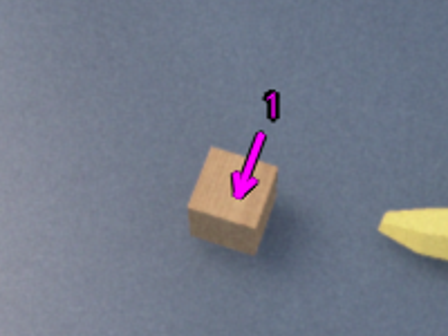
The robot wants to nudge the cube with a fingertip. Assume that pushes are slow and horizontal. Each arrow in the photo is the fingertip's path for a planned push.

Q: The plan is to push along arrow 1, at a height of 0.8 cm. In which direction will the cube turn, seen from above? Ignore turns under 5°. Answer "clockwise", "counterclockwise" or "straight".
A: straight
